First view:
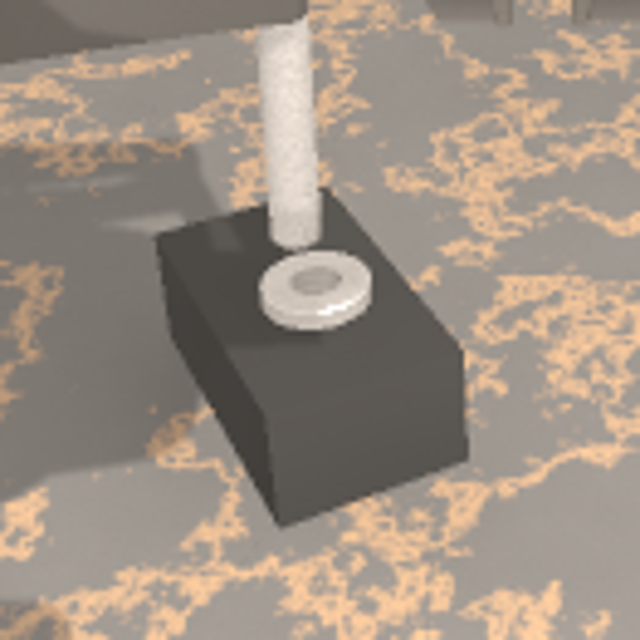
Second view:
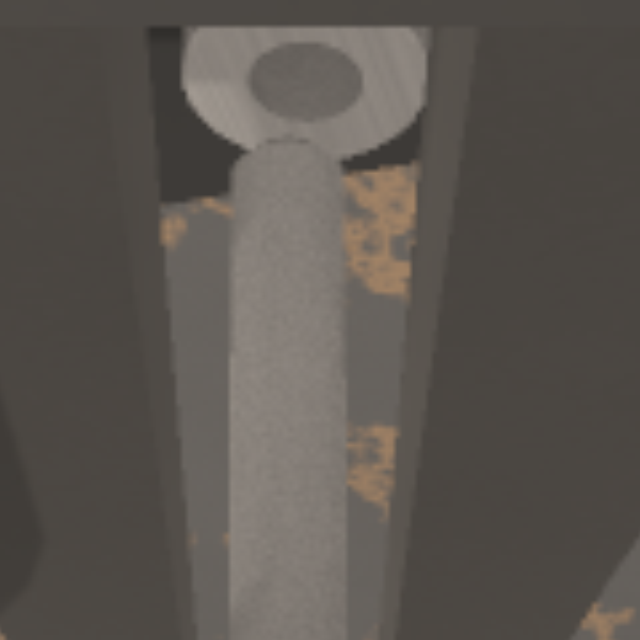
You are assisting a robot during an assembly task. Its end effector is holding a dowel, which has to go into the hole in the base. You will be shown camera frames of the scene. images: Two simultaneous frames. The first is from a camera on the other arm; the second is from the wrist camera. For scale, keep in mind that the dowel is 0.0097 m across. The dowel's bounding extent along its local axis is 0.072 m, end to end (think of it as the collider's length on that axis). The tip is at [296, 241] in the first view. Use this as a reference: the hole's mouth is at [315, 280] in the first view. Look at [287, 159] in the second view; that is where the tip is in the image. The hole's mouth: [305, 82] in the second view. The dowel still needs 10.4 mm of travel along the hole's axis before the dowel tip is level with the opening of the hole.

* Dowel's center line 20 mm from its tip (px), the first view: [290, 151]
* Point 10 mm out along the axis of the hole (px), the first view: [311, 238]
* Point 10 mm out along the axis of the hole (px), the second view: [302, 178]
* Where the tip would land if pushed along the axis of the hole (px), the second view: [291, 59]
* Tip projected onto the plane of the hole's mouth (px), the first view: [301, 285]
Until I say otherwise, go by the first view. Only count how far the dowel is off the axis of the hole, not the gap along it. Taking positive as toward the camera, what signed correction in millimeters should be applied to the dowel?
-1 mm
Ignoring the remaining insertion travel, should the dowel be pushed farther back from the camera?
Yes.
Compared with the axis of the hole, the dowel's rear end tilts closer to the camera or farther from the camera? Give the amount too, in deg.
2 deg farther
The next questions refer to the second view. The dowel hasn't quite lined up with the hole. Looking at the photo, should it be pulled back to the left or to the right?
It should be pulled back to the right.
